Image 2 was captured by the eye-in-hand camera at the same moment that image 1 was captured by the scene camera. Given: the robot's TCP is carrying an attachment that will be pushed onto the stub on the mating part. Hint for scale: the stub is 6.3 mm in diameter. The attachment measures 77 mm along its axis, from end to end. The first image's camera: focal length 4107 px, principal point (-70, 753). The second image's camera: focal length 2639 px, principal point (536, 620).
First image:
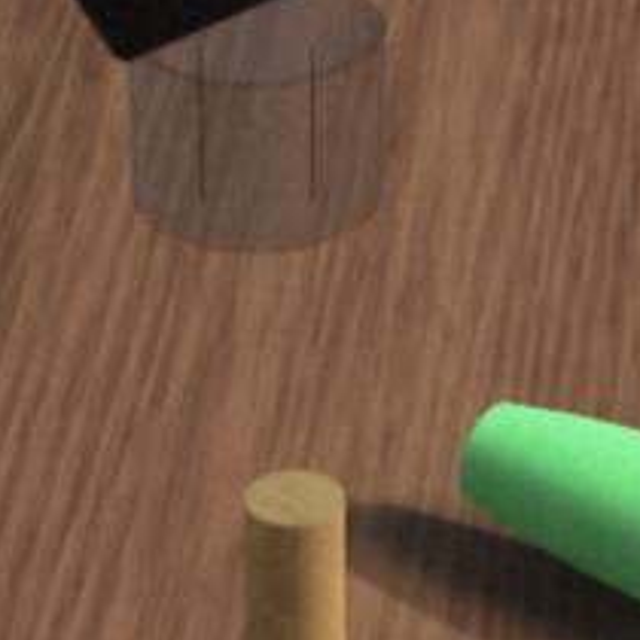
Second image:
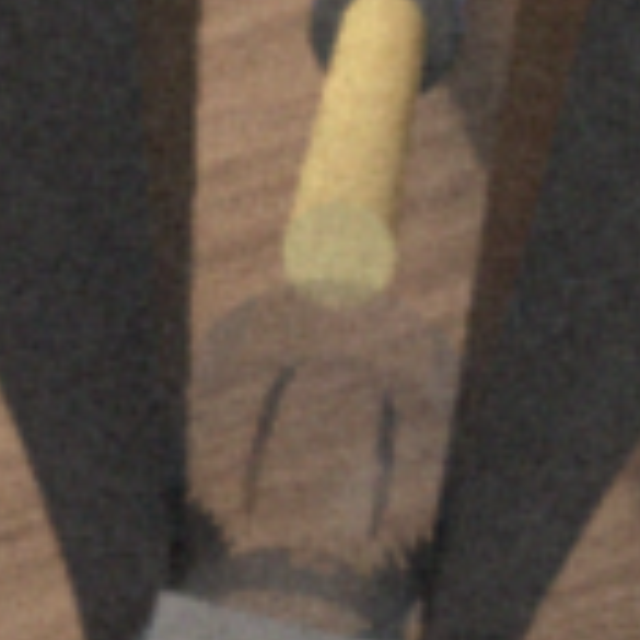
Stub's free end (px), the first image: (294, 497)
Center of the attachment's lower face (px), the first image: (257, 193)
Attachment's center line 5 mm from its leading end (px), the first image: (256, 118)
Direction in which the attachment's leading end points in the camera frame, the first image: [0.06, 0.80, 0.60]
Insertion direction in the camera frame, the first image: [0.06, 0.80, 0.60]
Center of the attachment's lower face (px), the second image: (328, 422)
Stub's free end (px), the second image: (339, 255)
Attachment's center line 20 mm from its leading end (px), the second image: (298, 588)
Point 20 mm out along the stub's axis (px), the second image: (315, 374)
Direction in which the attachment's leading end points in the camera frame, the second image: [-0.01, -0.42, 0.91]
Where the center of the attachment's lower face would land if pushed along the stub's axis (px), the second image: (352, 289)
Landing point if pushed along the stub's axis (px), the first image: (260, 496)

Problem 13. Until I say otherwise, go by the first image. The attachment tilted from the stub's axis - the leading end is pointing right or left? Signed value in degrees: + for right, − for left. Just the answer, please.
0

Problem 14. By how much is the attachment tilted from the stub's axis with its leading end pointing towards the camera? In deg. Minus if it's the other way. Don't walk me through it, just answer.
0
